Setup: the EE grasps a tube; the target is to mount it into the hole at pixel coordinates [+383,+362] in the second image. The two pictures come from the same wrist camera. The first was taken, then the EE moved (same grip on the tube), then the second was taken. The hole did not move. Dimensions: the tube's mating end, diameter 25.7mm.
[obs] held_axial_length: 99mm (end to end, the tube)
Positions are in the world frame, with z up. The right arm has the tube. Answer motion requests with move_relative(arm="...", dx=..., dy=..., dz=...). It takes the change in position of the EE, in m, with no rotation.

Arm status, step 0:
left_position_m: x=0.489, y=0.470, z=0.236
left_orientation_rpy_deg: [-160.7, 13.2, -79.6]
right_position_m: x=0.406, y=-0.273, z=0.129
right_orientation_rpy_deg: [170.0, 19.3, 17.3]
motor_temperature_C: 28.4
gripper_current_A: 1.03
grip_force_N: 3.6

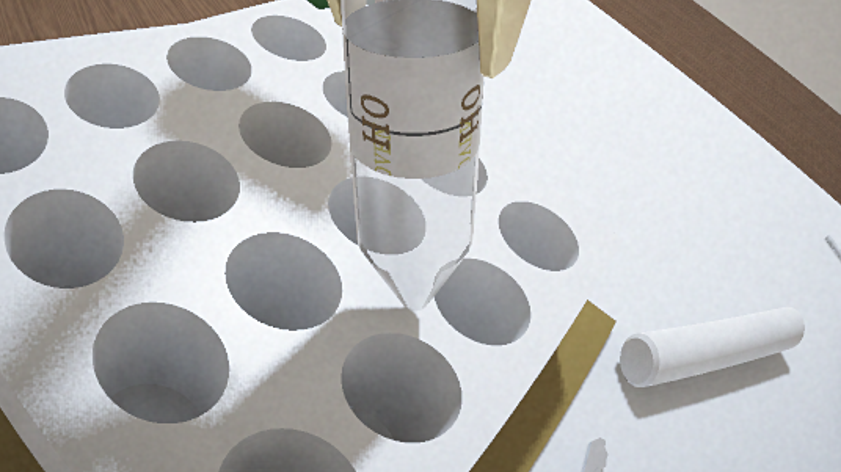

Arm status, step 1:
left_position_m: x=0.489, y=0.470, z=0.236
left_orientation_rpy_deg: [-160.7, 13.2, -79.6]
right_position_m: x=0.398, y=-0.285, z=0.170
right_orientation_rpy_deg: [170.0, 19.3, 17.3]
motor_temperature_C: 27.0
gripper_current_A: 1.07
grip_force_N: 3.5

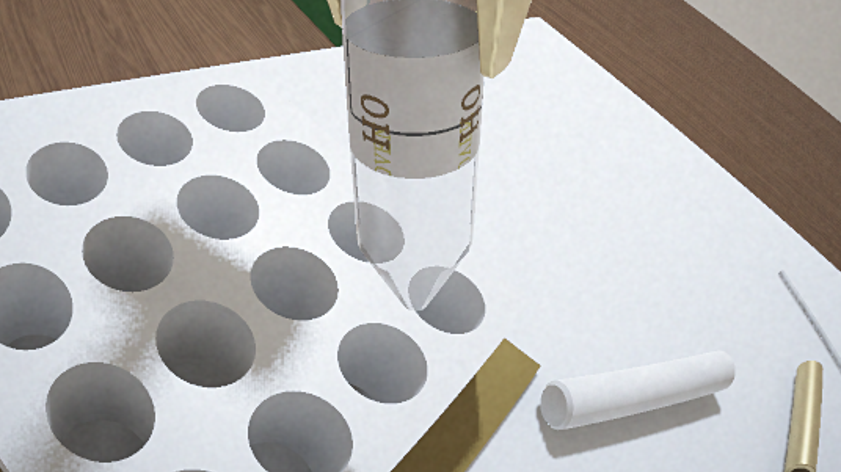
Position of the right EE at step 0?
x=0.406, y=-0.273, z=0.129
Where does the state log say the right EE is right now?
x=0.398, y=-0.285, z=0.170
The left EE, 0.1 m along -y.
move_relative(arm="left", dx=0.000, dy=-0.100, dz=0.000)
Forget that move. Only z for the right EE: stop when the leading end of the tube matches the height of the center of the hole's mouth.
move_relative(arm="right", dx=0.000, dy=0.000, dz=-0.044)
